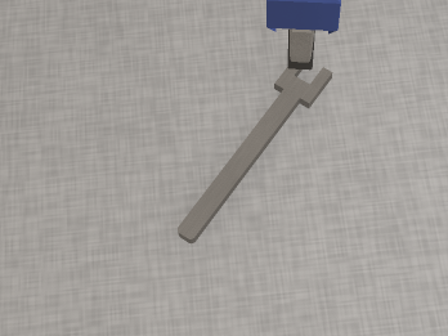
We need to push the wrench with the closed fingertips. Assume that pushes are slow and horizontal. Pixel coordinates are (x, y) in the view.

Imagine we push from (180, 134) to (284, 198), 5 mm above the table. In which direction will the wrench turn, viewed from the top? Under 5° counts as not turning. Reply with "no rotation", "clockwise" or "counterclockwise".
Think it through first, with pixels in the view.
In the view, it goes mostly right.
The center of mass is at (258, 139).
The push's line passes below the center of mass.
Pushing right, below the center of mass, turns it counterclockwise.
Answer: counterclockwise
